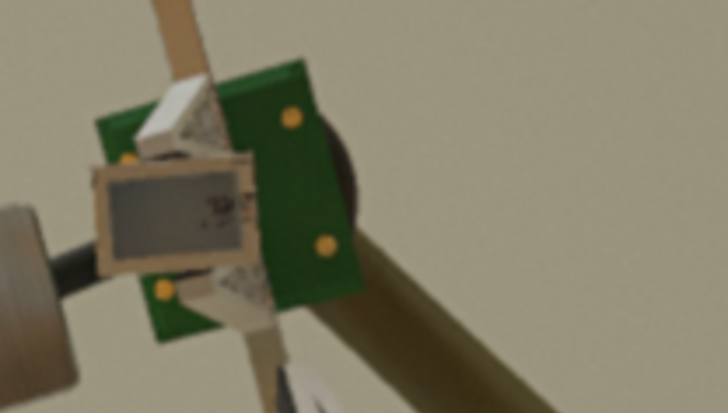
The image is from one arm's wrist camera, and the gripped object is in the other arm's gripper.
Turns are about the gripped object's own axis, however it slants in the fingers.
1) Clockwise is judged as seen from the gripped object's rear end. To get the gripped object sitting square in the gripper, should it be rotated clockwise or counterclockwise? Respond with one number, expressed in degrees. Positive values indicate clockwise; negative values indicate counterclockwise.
11
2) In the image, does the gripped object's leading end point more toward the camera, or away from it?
Toward
